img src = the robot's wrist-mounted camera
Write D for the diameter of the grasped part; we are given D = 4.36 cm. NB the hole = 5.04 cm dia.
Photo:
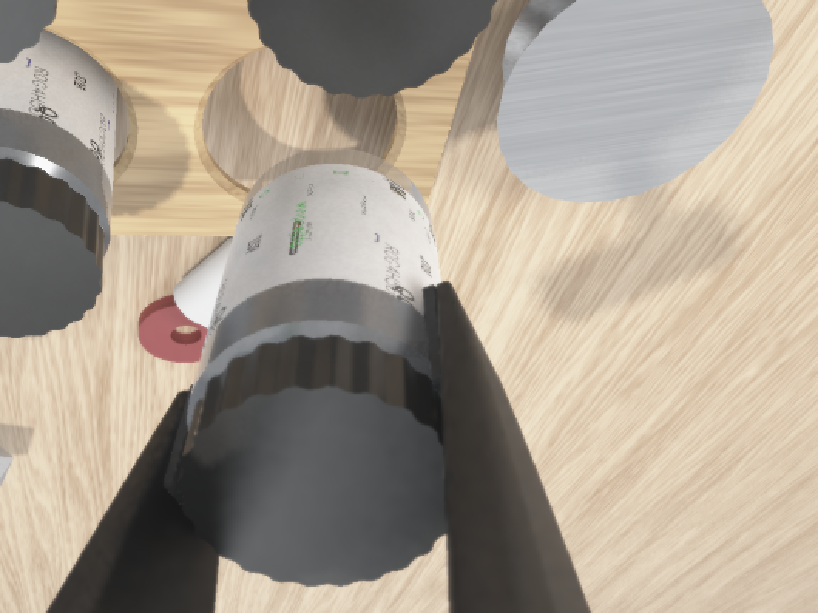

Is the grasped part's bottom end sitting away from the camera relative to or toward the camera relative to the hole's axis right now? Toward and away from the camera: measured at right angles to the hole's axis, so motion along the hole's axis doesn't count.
Toward
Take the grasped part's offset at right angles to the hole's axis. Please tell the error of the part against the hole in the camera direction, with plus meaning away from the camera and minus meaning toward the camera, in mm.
-4.2 mm
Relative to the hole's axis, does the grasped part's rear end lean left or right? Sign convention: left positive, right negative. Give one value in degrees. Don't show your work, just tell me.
7
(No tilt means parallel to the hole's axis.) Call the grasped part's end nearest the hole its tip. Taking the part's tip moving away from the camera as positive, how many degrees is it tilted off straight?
18°
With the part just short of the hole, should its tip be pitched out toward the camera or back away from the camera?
Out toward the camera
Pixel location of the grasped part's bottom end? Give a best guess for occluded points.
[336, 237]
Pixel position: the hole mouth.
[302, 135]
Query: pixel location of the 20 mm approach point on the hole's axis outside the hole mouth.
[310, 188]
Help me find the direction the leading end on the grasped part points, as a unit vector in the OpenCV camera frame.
[-0.01, -0.60, 0.80]
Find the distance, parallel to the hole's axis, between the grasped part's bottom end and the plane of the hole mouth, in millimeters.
41.6 mm
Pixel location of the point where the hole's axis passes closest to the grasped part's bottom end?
[320, 252]
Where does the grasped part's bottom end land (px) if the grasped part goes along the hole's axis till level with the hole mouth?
[316, 119]
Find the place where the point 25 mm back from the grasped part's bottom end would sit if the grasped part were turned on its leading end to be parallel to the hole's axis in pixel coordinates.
[351, 323]
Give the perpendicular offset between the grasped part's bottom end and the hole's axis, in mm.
5.9
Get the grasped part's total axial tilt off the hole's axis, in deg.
19
